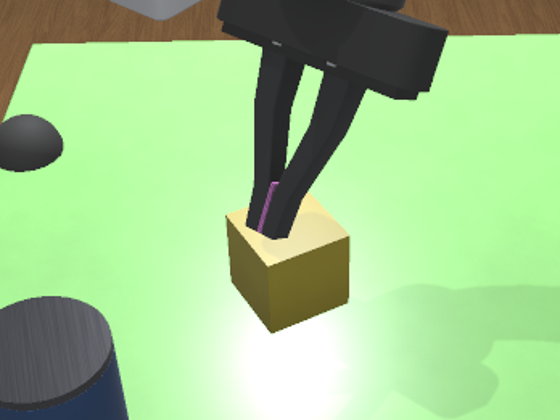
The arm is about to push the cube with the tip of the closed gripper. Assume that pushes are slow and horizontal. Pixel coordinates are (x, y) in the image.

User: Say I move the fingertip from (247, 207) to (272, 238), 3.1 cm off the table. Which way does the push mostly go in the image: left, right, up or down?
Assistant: down

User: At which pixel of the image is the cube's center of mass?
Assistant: (288, 259)

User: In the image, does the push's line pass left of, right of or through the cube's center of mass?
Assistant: Through it

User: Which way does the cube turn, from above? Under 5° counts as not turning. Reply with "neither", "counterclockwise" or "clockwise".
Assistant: neither
